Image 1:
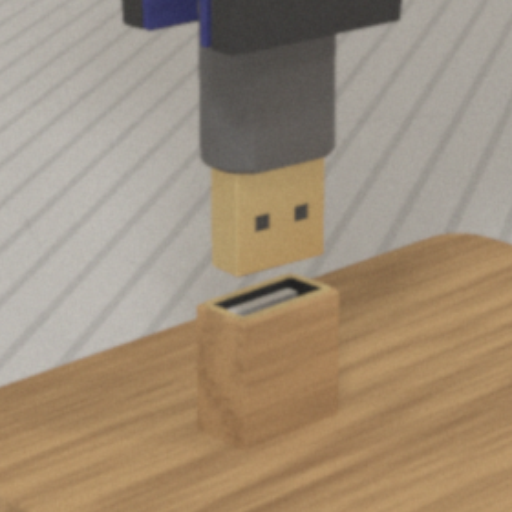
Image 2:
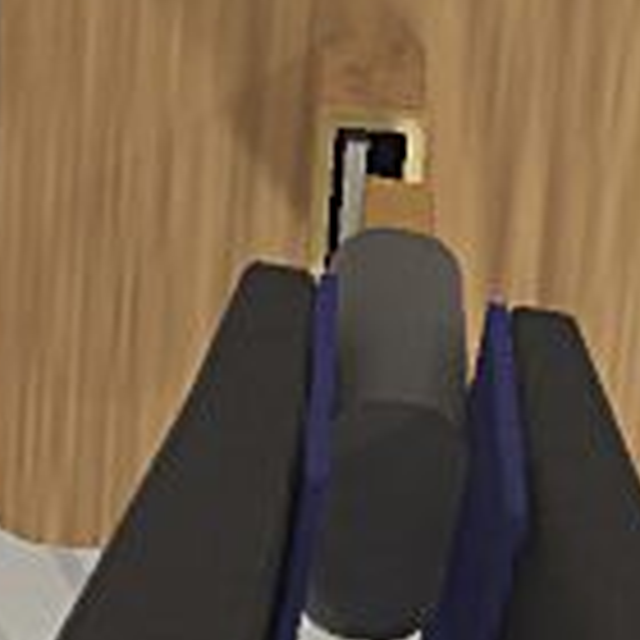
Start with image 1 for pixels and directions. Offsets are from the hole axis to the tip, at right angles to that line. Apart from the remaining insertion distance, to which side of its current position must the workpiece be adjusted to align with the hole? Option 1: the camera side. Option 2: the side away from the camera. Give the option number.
2

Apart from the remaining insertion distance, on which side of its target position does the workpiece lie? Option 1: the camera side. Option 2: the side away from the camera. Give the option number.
1

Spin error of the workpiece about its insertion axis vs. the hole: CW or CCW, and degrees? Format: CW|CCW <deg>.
CW 5.7

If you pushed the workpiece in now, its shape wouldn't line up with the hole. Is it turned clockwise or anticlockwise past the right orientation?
It's turned clockwise past it.
